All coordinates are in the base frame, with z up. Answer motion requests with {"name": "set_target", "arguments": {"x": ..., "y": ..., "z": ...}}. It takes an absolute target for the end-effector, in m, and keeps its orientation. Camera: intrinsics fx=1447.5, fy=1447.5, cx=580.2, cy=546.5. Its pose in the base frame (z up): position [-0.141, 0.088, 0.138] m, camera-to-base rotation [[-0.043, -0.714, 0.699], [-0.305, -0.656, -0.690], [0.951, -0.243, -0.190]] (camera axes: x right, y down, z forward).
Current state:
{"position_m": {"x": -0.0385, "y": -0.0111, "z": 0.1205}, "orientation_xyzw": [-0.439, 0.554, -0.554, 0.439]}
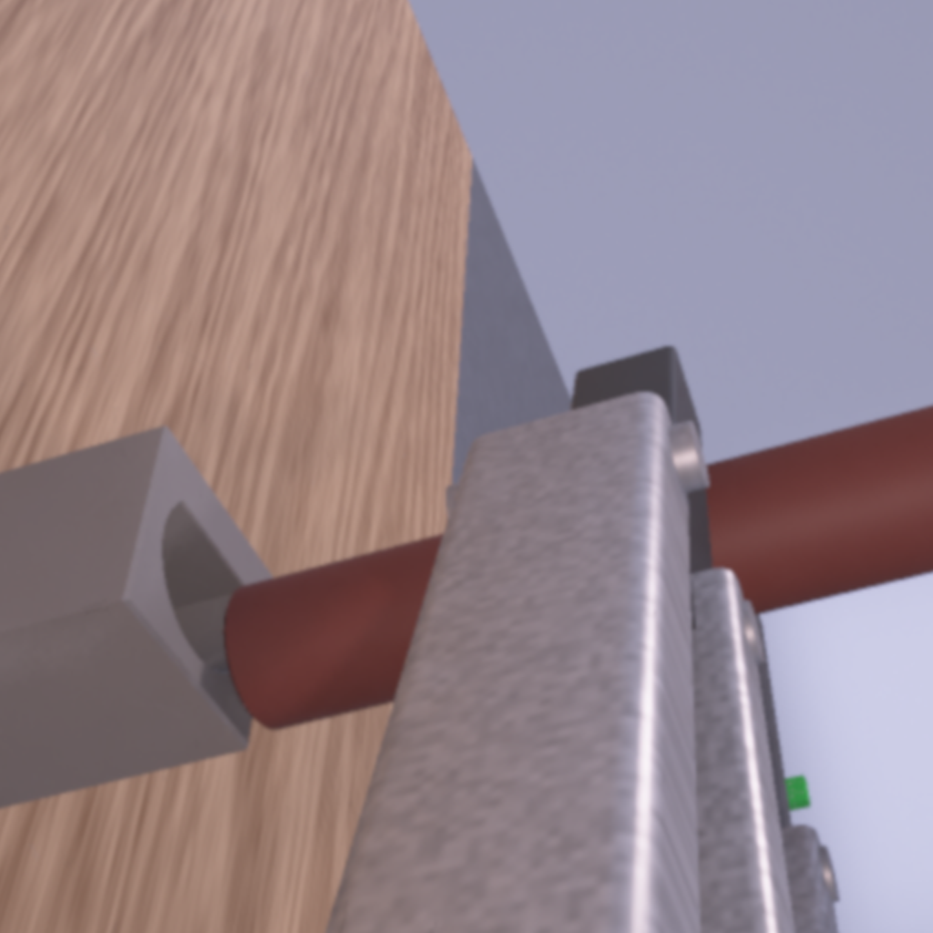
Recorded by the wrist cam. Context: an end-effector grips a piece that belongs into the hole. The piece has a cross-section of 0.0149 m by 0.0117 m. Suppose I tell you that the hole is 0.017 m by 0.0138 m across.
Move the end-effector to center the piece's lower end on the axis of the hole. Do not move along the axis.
{"name": "set_target", "arguments": {"x": -0.0357, "y": -0.0026, "z": 0.1205}}
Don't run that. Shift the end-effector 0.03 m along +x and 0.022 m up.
{"name": "set_target", "arguments": {"x": -0.0085, "y": -0.0111, "z": 0.1425}}
